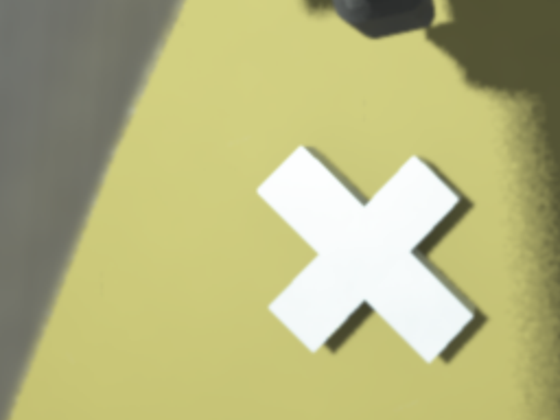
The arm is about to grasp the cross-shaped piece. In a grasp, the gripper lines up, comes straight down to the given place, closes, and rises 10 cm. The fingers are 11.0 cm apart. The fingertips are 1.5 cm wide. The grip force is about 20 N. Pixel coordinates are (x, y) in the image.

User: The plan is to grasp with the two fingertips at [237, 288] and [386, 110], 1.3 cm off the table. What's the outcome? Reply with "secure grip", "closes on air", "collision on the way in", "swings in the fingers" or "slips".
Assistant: secure grip
